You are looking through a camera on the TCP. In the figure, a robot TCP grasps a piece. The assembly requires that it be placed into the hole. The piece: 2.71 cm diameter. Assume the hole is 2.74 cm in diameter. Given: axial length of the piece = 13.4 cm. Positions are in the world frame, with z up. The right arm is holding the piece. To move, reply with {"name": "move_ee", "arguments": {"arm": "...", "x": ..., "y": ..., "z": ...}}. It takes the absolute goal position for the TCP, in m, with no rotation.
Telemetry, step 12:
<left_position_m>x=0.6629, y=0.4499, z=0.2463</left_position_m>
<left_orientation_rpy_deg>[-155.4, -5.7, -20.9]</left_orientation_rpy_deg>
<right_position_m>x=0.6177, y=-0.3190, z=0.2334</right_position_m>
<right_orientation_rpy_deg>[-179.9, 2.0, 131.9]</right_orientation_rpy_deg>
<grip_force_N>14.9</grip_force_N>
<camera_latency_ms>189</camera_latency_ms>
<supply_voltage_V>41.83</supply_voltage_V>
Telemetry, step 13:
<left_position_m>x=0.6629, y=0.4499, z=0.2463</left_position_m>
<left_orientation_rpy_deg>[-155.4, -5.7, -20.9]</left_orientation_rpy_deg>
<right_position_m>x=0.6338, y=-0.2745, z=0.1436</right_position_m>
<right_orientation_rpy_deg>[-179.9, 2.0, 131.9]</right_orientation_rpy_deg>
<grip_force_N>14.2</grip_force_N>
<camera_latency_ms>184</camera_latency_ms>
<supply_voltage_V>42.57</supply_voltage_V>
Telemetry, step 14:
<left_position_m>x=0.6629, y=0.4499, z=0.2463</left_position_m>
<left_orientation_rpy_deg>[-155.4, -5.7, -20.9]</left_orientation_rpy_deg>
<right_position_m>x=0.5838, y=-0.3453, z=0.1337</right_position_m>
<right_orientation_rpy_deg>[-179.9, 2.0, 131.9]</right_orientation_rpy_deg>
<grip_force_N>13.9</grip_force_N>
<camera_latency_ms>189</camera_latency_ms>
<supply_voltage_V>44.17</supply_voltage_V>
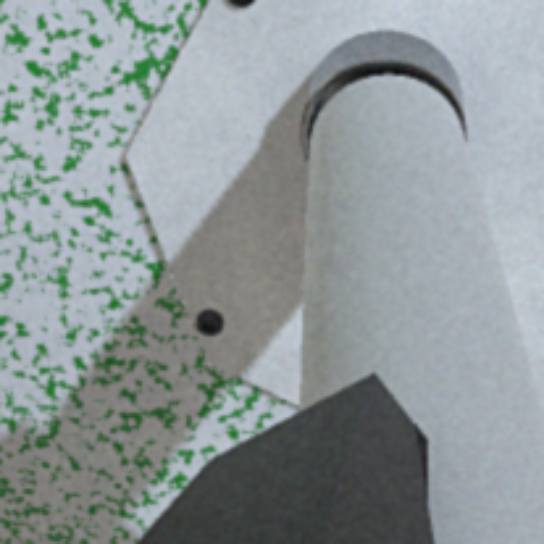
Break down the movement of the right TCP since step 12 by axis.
x=-0.0339, y=-0.0263, z=-0.0997

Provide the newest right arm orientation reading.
[-179.9, 2.0, 131.9]

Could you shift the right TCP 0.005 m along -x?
{"name": "move_ee", "arguments": {"arm": "right", "x": 0.5788, "y": -0.3453, "z": 0.1337}}
